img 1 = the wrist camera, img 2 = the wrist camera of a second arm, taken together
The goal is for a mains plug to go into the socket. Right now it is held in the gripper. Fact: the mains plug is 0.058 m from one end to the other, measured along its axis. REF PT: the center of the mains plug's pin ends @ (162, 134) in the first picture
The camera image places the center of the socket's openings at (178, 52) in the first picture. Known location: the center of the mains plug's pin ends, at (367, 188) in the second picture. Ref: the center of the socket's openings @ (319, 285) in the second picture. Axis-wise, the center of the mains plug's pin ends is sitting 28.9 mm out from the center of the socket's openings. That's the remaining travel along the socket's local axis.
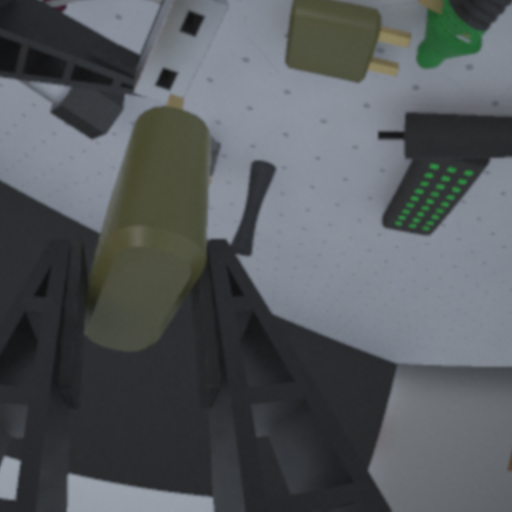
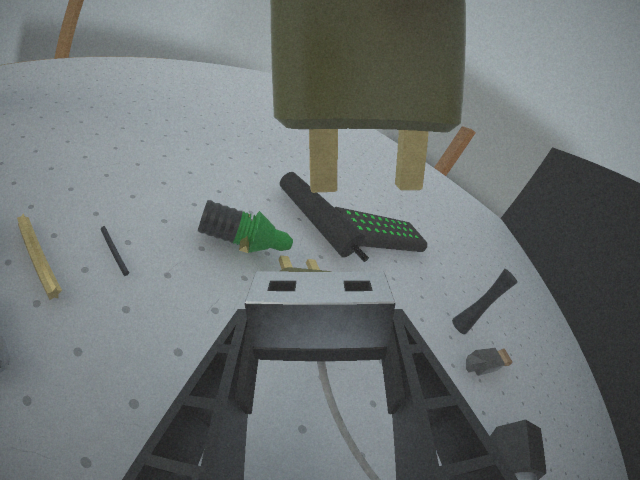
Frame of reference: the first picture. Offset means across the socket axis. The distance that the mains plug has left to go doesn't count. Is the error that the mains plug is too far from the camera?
Yes

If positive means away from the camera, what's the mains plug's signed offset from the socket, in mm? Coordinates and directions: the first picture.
+10.8 mm

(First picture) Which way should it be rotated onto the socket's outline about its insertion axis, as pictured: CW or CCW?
CW

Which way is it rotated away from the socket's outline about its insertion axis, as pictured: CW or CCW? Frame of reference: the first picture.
CCW

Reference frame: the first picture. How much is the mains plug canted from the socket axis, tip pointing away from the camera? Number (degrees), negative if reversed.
3

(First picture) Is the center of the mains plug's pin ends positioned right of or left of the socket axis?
Left

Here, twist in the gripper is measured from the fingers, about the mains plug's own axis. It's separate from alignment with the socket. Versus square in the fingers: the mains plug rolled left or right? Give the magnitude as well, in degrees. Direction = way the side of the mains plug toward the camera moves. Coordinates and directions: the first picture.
15° right
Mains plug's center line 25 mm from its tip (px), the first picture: (152, 194)
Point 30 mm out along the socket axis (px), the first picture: (180, 106)
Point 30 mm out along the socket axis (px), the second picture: (319, 183)
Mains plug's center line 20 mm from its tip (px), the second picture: (370, 108)
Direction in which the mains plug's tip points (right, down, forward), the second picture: [0.01, 0.87, 0.50]
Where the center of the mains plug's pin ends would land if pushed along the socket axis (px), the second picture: (360, 286)
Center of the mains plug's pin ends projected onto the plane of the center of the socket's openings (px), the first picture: (164, 80)
